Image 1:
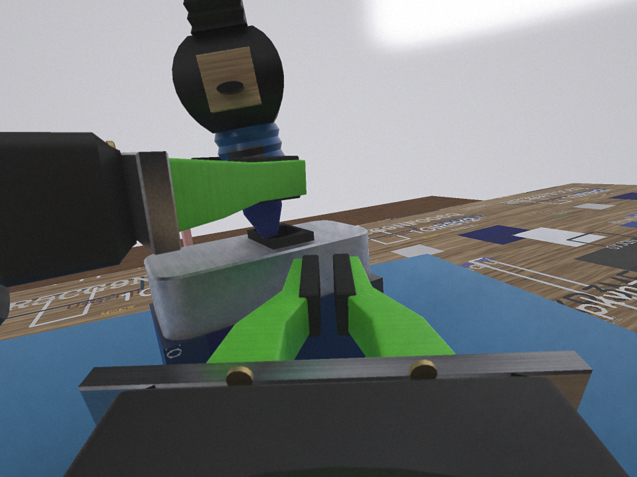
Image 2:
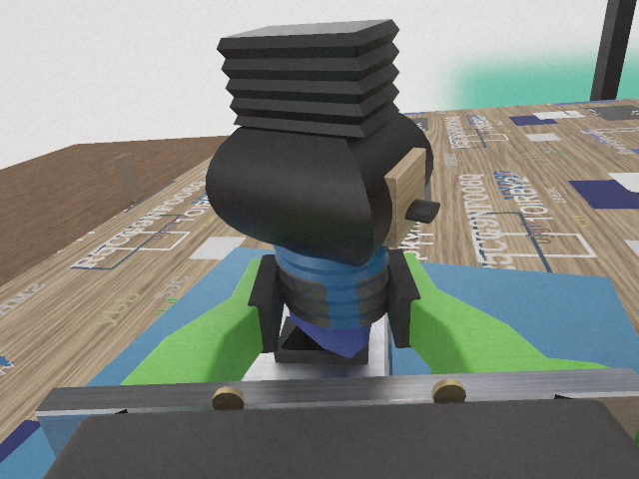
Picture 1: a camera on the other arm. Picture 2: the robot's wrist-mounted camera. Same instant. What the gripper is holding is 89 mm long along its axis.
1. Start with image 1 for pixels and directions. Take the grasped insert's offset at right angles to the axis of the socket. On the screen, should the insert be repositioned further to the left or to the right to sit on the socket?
It should be repositioned further to the right.
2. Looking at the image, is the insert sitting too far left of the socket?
Yes
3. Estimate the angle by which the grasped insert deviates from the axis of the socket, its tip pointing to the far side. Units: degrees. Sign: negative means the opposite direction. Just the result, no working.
3.1
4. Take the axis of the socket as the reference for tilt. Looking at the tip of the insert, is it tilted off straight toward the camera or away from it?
Away
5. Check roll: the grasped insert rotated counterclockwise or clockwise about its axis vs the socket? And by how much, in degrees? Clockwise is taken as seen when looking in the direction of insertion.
24.3° clockwise
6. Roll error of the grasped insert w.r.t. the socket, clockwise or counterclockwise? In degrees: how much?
24.3° clockwise
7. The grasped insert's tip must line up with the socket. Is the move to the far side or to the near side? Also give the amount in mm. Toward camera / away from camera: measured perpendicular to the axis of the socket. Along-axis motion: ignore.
8.4 mm to the far side
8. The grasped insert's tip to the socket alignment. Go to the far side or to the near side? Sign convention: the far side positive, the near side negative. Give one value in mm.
8.4
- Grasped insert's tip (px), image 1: (270, 234)
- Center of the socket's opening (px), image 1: (278, 230)
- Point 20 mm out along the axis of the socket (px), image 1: (273, 185)
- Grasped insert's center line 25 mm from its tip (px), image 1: (256, 174)
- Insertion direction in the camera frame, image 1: [0.09, 0.96, 0.25]
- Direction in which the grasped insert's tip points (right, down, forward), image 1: [0.18, 0.93, 0.32]
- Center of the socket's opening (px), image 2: (323, 334)
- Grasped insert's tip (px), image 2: (340, 346)
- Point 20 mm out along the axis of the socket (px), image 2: (317, 283)
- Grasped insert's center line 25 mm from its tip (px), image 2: (333, 284)
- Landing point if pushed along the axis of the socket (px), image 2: (340, 348)
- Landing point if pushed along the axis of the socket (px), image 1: (270, 235)
